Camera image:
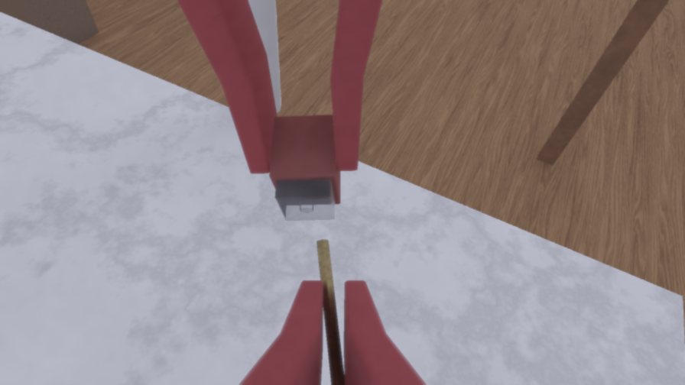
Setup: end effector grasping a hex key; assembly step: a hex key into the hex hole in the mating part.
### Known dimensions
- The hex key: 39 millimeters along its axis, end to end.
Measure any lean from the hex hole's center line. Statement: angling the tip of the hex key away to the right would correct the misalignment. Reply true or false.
true
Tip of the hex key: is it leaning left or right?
Left.
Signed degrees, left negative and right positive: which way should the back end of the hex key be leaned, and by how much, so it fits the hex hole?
-7°
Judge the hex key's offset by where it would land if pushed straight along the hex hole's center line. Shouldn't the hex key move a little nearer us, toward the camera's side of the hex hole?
Yes
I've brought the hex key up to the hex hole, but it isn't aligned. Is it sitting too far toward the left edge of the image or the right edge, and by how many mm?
The right edge, 4.3 mm
